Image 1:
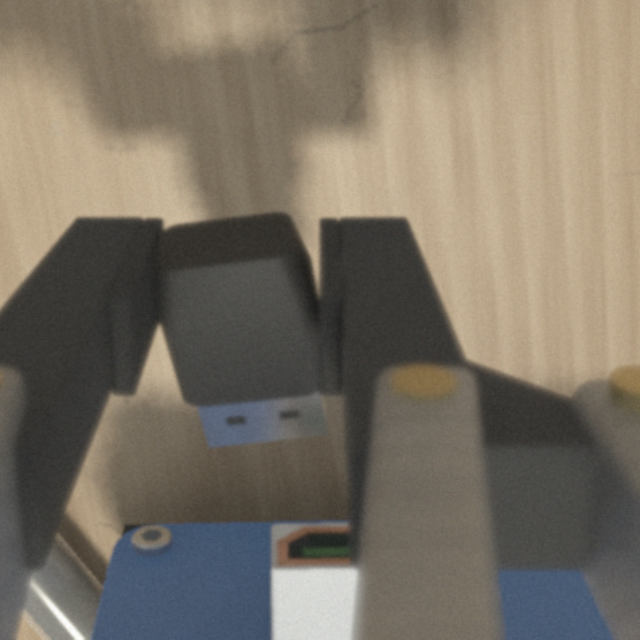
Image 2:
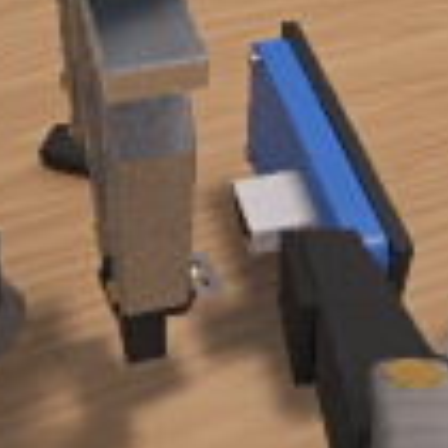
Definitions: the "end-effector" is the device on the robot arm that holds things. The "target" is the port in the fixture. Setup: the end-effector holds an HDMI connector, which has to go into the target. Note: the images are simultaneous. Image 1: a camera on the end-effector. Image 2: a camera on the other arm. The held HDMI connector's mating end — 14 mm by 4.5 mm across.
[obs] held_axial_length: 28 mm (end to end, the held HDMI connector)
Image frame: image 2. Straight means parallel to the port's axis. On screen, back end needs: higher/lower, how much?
Lower, 5.0°
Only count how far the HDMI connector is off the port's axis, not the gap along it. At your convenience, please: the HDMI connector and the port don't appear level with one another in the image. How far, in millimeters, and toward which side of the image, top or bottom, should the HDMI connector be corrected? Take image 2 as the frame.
Toward the top, 13.2 mm
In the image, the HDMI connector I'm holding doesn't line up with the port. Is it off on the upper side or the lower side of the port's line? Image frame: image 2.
lower
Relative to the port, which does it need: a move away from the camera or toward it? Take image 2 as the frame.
toward
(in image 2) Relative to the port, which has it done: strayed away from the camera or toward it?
away
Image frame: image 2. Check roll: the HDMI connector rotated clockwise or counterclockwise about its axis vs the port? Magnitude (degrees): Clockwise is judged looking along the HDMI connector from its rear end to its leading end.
Clockwise, 1.8°
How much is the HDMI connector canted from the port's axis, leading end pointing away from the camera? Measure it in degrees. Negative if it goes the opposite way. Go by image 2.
19.5
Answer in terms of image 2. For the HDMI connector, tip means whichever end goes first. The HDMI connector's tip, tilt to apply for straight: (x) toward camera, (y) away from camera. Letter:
x
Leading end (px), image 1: (269, 428)
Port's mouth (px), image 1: (352, 545)
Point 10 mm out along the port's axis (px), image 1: (353, 467)
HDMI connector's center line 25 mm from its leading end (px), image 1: (230, 265)
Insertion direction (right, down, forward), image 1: [0.00, 0.94, 0.34]
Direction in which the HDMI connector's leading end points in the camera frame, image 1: [0.13, 0.78, 0.61]
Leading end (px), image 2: (212, 276)
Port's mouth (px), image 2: (241, 217)
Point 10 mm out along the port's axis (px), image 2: (203, 225)
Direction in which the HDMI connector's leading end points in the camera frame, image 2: [0.88, -0.09, 0.48]
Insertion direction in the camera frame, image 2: [0.97, -0.19, 0.16]
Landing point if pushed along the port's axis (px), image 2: (250, 269)
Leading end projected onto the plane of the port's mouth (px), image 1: (270, 501)
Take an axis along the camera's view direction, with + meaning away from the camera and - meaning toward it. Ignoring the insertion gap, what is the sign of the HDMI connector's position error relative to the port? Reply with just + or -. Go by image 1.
+
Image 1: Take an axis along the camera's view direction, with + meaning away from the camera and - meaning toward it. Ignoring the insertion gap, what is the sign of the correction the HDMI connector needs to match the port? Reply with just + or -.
-
